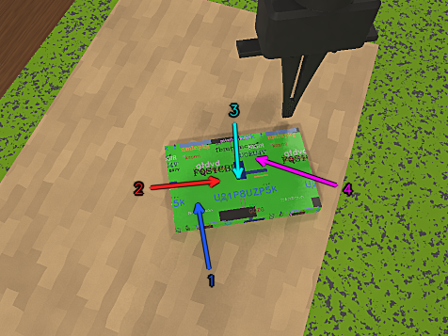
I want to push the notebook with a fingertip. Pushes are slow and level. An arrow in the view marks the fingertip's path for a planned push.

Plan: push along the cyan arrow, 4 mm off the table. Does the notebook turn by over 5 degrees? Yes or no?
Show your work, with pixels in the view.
The push goes from (234, 124) to (238, 176).
In the view, it goes mostly down.
The center of mass is at (239, 178).
The push's line passes through the center of mass.
Pushing down, through the center of mass, slides it with almost no turn.
Answer: No
